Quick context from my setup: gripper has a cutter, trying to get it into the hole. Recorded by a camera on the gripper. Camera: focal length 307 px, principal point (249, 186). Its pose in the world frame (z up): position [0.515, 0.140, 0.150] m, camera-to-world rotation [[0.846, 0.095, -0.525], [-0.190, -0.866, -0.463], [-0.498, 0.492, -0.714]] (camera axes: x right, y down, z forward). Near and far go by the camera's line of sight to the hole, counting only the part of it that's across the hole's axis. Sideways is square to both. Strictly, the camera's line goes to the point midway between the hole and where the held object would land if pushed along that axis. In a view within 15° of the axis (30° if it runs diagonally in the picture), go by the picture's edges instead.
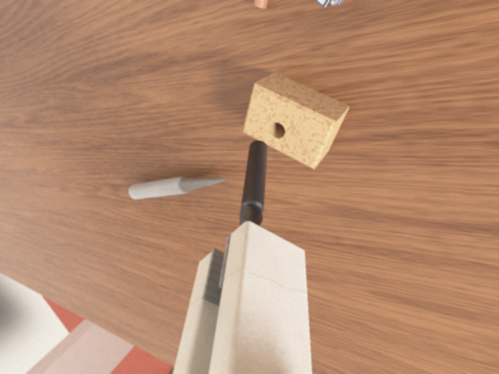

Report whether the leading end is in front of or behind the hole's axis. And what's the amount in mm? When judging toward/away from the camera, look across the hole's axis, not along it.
3 mm in front
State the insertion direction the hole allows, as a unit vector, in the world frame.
[0.00, 0.00, -1.00]
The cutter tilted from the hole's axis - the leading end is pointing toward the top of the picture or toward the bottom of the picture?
Up
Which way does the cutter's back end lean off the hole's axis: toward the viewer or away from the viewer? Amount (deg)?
12° toward
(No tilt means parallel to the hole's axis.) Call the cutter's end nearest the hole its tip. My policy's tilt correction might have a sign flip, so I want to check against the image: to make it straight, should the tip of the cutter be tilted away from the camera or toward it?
The tip should be tilted toward the camera.
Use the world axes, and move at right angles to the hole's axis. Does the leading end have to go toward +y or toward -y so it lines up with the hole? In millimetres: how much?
2 mm -y
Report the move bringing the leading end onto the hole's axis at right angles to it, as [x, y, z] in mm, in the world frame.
[-3.0, -1.8, 0.0]
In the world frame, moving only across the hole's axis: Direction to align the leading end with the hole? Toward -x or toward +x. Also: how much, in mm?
3 mm -x
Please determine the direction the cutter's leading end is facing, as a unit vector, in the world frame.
[-0.38, 0.23, -0.90]
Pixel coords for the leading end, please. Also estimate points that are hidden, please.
(258, 146)
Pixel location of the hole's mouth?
(277, 130)
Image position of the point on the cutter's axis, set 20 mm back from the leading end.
(255, 177)
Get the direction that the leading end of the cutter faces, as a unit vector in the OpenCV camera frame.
[0.08, -0.67, 0.74]
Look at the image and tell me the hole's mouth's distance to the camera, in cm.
15.2 cm
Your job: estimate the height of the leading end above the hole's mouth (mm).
24
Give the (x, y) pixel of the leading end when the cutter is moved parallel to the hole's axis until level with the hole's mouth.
(282, 126)
